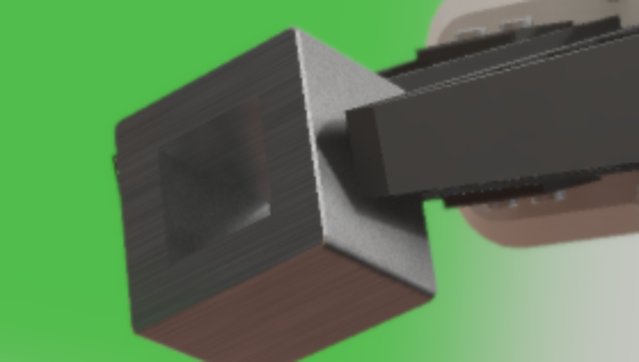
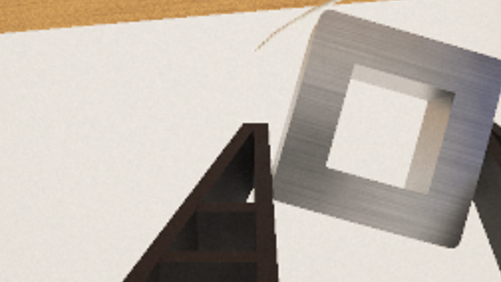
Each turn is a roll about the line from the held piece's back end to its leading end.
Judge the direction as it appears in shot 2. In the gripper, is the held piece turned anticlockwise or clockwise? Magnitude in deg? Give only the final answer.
Clockwise, 16°

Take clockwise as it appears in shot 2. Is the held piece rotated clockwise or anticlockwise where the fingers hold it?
Clockwise
